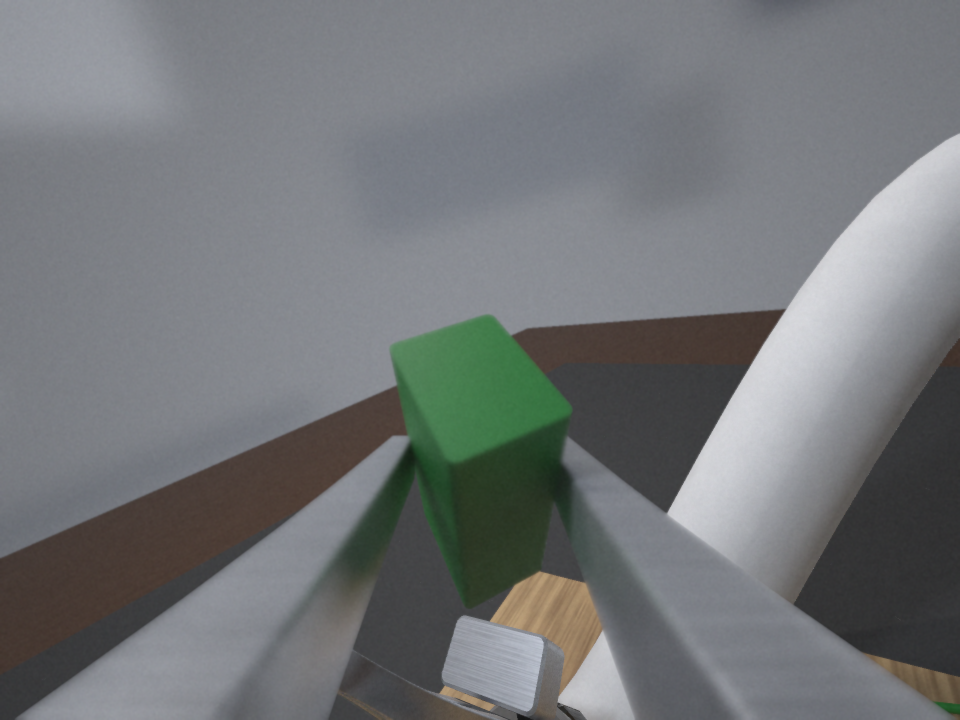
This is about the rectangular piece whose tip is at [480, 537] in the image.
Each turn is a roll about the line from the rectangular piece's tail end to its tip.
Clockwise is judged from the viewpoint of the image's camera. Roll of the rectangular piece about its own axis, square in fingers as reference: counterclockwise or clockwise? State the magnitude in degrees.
Counterclockwise, 26 degrees
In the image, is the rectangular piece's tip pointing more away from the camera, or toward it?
Away
